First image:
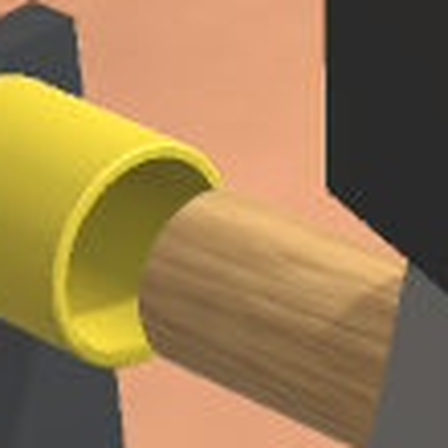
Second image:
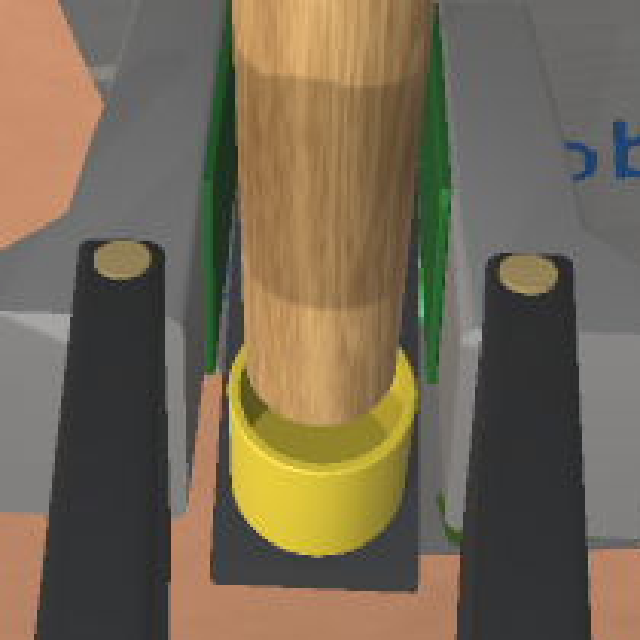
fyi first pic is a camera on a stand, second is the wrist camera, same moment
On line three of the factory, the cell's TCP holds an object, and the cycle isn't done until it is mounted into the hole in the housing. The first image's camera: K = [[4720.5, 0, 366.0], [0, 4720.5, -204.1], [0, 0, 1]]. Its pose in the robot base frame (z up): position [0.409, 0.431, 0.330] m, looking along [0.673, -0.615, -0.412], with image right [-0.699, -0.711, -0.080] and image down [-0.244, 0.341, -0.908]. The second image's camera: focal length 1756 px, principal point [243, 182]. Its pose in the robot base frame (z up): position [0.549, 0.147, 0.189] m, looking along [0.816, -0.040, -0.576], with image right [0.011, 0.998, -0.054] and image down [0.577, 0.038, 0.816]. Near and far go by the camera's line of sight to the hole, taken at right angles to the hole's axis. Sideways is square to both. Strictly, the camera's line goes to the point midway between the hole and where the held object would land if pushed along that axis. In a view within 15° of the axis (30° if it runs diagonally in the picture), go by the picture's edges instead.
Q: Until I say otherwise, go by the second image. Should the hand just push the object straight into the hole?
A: Yes. It's lined up and straight, so push it straight in.
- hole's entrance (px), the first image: [144, 256]
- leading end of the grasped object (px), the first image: [207, 276]
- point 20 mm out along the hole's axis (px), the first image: [270, 314]
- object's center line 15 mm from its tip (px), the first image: [304, 320]
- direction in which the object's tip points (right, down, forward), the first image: [-0.70, -0.24, 0.67]
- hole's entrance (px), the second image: [322, 388]
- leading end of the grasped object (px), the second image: [321, 357]
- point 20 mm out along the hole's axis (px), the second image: [326, 312]
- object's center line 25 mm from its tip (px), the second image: [324, 254]
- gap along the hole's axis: 9.9 mm
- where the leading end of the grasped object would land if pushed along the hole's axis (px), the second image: [319, 393]
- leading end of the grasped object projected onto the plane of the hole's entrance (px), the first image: [146, 248]
